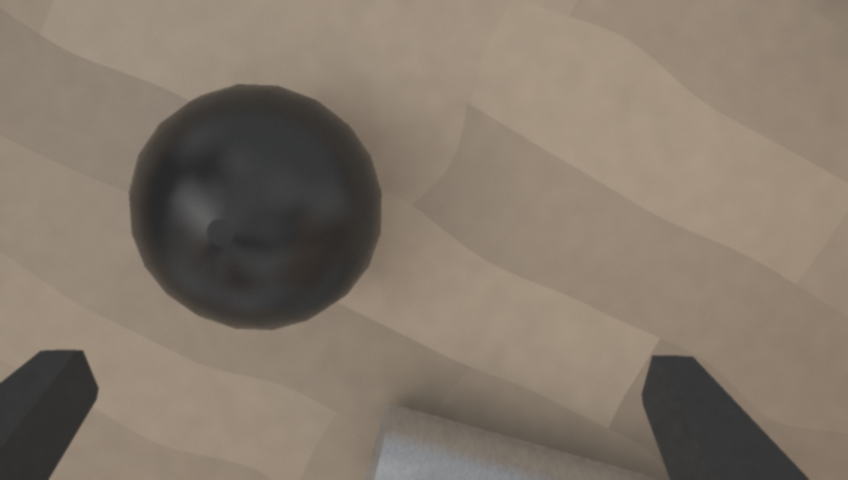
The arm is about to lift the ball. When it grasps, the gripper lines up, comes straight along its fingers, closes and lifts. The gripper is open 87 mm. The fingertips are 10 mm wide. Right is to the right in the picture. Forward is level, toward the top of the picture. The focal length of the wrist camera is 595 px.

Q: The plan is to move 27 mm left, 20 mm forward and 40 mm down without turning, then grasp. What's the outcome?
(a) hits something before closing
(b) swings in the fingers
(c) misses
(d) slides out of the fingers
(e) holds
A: e
